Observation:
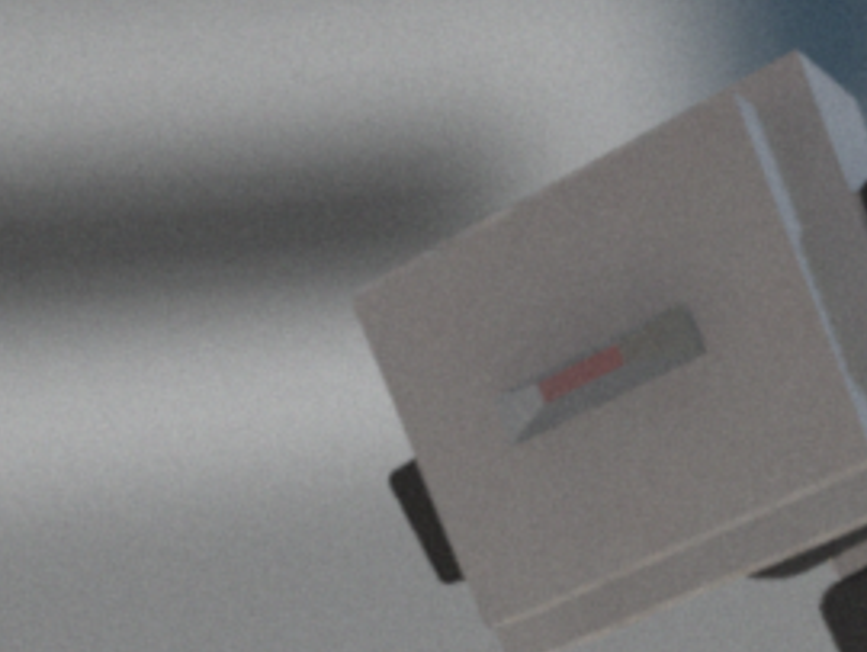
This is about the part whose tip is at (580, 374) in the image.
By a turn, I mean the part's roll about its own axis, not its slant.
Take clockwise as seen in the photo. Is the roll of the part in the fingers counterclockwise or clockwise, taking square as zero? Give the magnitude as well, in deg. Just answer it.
5° clockwise

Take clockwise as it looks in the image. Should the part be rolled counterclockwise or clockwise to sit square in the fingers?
Counterclockwise

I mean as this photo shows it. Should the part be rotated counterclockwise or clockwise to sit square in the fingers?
Counterclockwise
